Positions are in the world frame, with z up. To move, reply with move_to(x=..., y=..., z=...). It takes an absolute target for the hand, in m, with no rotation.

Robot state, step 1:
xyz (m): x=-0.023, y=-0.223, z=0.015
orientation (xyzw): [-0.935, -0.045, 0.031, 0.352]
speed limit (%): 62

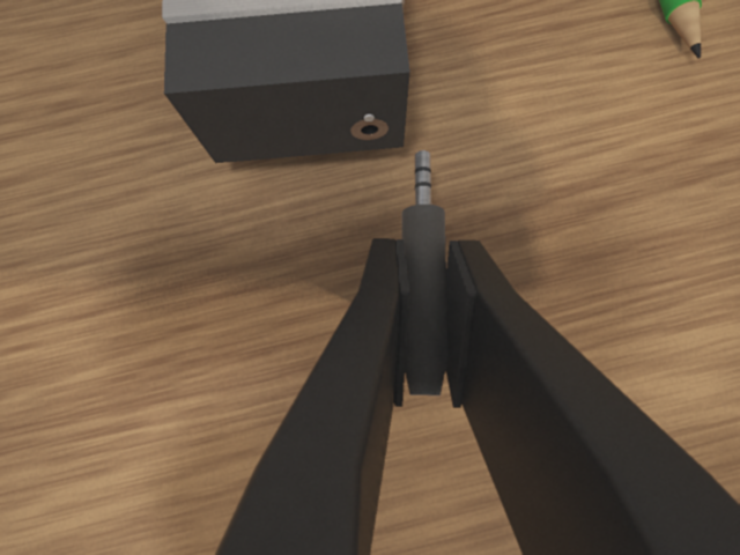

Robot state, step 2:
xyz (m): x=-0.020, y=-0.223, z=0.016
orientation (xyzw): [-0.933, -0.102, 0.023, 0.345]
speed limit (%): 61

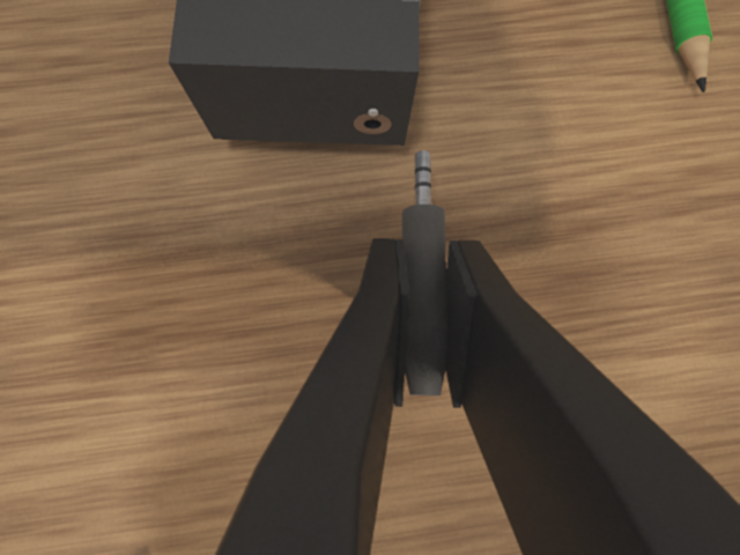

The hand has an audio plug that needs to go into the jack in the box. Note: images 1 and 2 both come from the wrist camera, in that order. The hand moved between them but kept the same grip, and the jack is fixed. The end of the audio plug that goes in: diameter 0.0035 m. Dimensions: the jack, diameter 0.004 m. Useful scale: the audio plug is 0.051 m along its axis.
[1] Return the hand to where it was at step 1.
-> move_to(x=-0.023, y=-0.223, z=0.015)
